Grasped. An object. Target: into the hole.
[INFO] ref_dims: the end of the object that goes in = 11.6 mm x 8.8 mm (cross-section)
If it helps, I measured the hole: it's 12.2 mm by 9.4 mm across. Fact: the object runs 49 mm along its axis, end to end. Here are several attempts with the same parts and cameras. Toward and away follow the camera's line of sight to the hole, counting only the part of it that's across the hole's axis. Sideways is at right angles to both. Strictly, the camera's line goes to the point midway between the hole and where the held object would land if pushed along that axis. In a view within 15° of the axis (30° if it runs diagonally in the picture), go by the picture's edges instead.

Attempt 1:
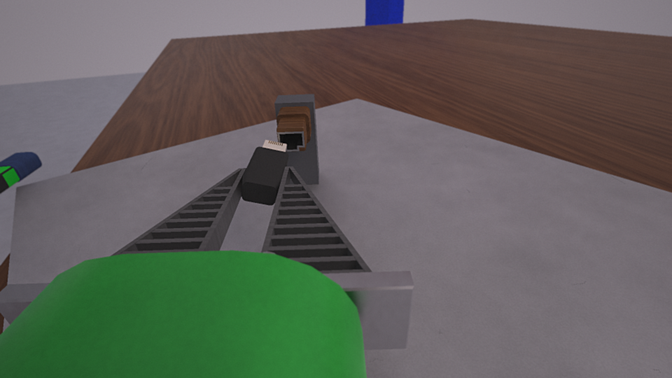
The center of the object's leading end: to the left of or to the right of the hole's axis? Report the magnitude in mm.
left, 7.1 mm
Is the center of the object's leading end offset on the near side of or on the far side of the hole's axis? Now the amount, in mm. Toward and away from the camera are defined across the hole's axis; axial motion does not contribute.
far side, 6.3 mm

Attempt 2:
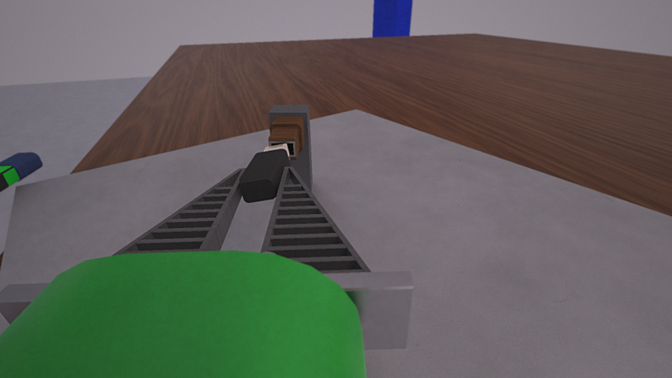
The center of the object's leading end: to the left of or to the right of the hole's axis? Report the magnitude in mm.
left, 2.1 mm

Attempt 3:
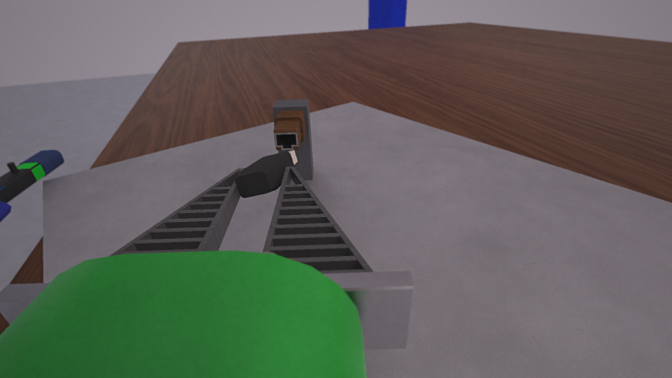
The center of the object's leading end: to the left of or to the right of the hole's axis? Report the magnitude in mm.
right, 2.9 mm
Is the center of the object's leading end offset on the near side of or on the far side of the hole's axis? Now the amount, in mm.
near side, 1.3 mm
